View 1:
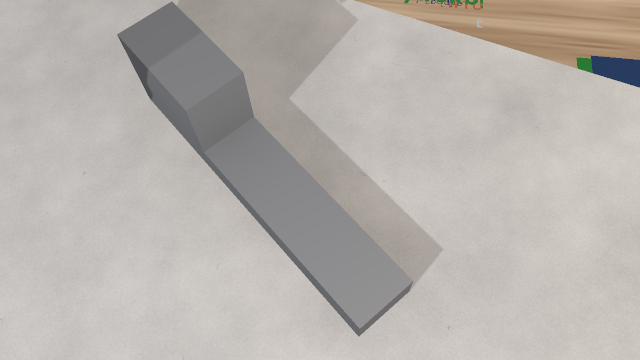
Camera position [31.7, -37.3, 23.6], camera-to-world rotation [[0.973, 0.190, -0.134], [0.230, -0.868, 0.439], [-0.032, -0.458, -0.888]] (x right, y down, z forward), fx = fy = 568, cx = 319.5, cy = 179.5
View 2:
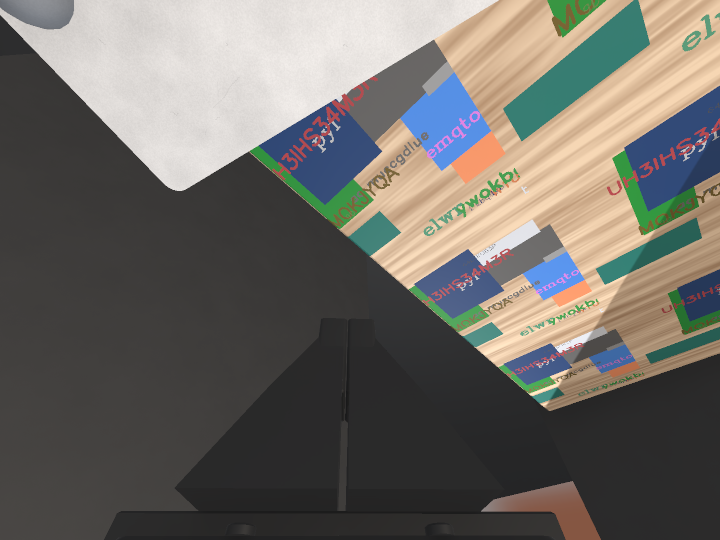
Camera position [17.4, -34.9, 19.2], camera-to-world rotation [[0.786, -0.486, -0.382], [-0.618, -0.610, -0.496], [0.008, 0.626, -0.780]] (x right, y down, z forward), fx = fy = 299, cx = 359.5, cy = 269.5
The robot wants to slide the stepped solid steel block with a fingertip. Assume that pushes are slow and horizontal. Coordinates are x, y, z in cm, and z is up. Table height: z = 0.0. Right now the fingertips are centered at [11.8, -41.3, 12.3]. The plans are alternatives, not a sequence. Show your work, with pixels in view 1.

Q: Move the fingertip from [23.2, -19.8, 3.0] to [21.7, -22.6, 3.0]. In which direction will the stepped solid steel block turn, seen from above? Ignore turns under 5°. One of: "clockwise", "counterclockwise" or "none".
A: Center of mass: [231, 134]
Path: [244, 26] to [197, 66]
Looking along the push, its line passes 3.1 cm right of the center of mass.
Pushing on the right turns it counterclockwise.
Answer: counterclockwise

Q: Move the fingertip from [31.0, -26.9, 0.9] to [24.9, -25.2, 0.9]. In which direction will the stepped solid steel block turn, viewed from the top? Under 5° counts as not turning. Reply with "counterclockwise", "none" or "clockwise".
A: Center of mass: [231, 134]
Path: [374, 209] to [253, 151]
Looking along the push, its line passes 0.1 cm right of the center of mass.
The fingertip meets that side 69° from head-on, so it slides along it, and the force ends up left of the center of mass.
That turns it clockwise.
Answer: clockwise
